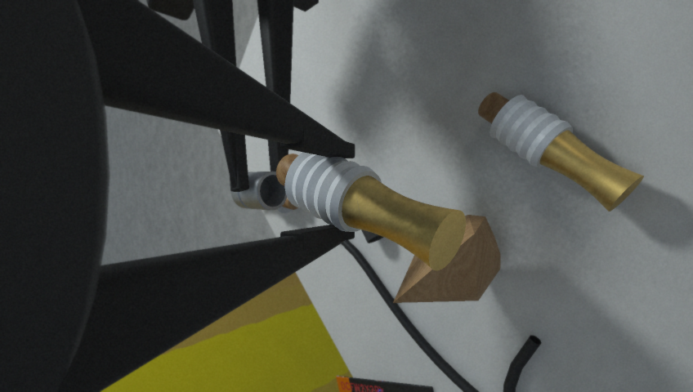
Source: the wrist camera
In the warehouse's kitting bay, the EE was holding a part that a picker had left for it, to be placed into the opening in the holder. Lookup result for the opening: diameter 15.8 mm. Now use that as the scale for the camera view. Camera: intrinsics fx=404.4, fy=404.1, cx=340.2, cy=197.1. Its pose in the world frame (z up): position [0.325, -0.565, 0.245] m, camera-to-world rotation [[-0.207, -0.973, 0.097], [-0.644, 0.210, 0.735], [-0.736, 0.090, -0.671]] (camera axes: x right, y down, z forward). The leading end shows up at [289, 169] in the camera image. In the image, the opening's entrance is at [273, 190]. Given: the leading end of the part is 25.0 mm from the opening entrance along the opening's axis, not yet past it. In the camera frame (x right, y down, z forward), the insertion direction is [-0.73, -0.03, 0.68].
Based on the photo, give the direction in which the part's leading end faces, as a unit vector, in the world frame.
[0.52, 0.85, 0.05]

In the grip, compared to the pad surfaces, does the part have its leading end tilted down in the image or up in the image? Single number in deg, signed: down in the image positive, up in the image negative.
-18

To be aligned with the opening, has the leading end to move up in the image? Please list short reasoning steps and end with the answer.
Leading end at [289, 169], opening at [273, 190]
Gap along the axis ≈ 25.0 mm
Pushed straight in, it lands at [255, 170]
Its miss has a component of 20.2 px up in the image
Scale that way ≈ 2.08 px/mm
Offset = 20.2 / 2.08 = 9.7 mm
So: no

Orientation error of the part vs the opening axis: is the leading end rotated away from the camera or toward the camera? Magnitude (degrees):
away, 1°

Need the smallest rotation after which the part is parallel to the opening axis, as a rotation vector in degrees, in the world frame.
[1, -2, 17]

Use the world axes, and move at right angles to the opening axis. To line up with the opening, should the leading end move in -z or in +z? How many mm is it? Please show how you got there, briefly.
Move down in the image ≈ 9.7 mm, along [-0.97, 0.24, 0.06]
Move away from the camera ≈ 10.6 mm, along [-0.04, 0.09, -0.99]
z: 9.7 × 0.06 + 10.6 × -0.99 = -9.9 mm
So: -z, 9.9 mm

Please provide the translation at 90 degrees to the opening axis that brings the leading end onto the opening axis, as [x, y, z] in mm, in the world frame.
[-9.8, 3.3, -9.9]

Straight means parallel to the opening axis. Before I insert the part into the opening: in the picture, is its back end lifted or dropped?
Dropped

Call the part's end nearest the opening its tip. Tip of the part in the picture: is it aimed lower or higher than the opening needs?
higher

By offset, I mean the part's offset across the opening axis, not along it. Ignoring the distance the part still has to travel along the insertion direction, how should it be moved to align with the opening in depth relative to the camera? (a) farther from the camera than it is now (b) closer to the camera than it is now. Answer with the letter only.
a

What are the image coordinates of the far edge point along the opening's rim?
[285, 190]

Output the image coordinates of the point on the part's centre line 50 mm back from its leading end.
[376, 208]

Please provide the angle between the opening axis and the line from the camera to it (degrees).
38°

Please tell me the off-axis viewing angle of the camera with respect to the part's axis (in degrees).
42°

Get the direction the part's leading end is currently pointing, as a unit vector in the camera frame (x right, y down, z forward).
[-0.69, -0.32, 0.65]

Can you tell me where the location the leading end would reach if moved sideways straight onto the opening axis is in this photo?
[307, 191]
